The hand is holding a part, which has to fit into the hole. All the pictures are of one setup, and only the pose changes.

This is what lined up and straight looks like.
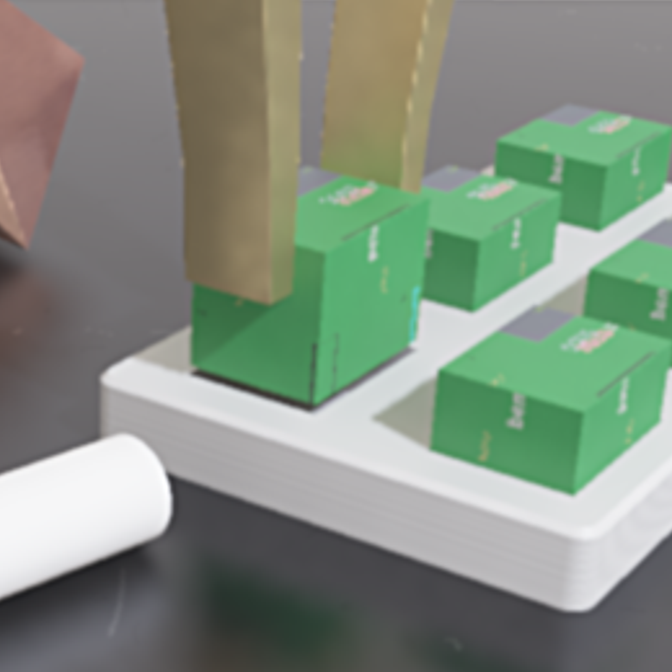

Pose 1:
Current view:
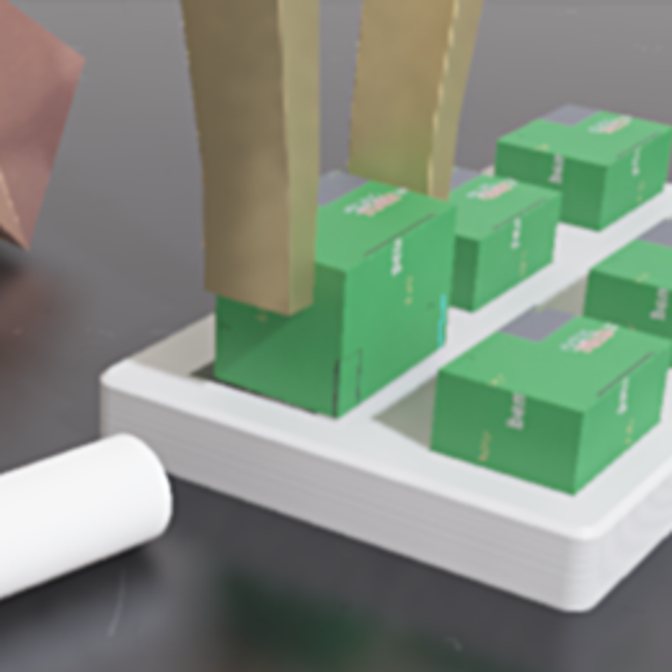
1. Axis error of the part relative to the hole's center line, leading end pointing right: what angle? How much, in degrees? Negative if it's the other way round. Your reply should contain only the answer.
1
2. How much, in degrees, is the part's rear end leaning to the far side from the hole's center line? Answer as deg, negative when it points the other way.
-3
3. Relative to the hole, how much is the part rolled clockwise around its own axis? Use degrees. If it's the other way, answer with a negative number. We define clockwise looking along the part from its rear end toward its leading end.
2
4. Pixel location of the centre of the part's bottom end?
(332, 361)
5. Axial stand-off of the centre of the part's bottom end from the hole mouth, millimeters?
2 mm

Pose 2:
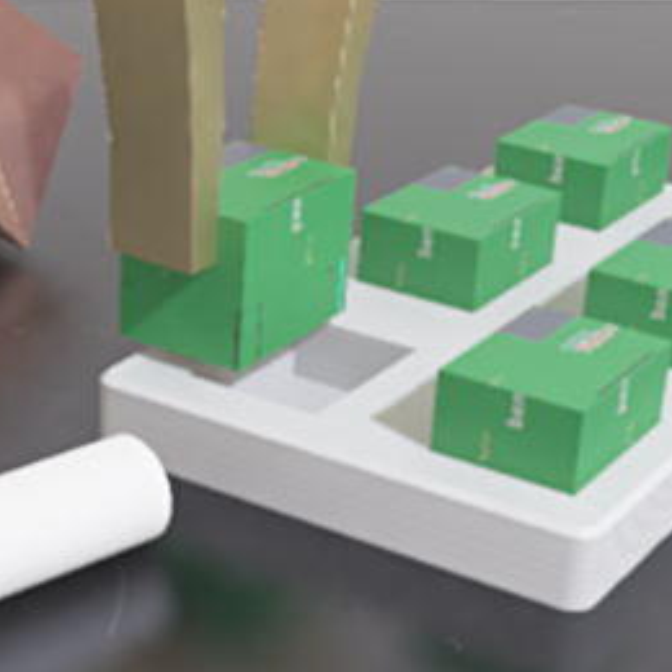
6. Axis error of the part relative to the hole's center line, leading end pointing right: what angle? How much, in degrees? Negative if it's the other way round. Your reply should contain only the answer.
0
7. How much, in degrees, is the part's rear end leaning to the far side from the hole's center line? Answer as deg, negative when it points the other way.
0
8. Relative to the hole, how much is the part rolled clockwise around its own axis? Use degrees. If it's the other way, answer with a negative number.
0
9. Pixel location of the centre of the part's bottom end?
(234, 323)
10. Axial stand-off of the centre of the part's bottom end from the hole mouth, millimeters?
4 mm
